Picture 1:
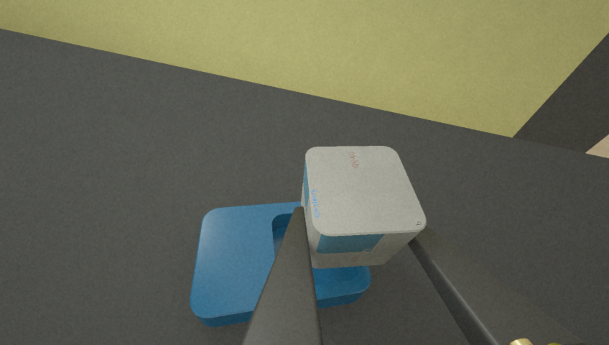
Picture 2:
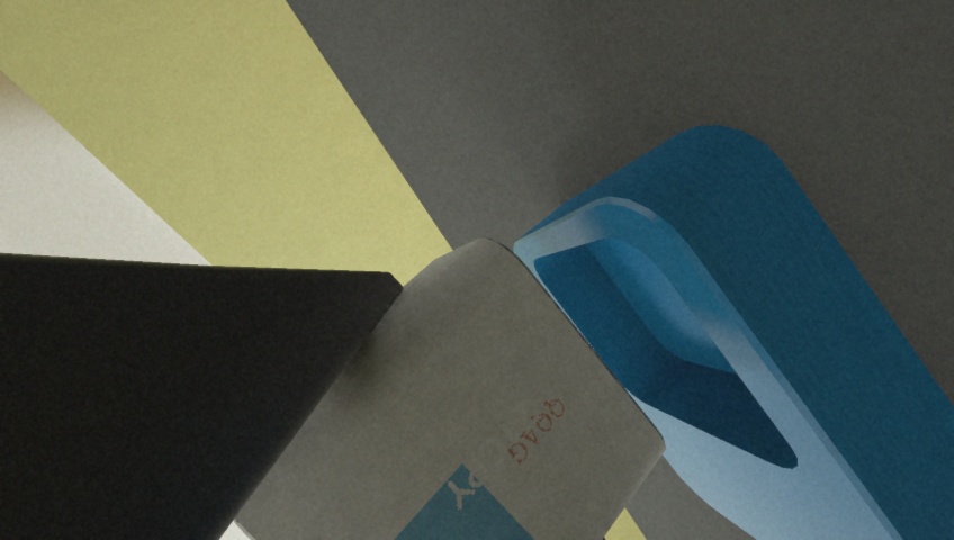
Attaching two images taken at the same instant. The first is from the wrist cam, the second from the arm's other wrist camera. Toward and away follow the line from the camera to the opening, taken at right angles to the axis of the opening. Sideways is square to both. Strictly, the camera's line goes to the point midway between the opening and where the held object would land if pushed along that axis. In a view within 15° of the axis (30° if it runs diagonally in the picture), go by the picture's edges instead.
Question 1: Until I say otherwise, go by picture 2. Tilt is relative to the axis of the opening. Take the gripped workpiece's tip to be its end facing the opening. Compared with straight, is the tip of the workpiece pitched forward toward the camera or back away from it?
The tip is pitched back away from the camera.
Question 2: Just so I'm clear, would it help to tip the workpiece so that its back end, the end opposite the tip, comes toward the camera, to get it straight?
No
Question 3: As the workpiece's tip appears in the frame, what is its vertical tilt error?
Tip tilted up
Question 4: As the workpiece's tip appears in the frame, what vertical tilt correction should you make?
Tip tilted down
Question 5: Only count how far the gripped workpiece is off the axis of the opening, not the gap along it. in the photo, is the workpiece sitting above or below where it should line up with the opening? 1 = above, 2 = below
1
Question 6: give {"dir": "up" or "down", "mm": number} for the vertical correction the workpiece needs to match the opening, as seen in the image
{"dir": "down", "mm": 15.0}
